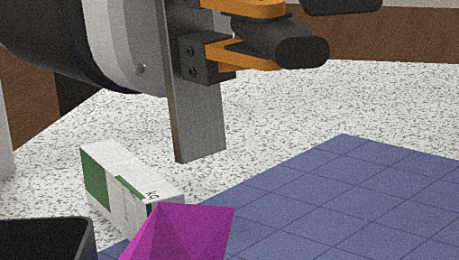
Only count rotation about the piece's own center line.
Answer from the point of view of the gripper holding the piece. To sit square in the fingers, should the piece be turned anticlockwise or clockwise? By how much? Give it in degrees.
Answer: Clockwise, 5°
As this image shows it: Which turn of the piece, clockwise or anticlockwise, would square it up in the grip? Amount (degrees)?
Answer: Anticlockwise, 5°
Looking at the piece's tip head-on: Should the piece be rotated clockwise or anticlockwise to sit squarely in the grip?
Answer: Anticlockwise
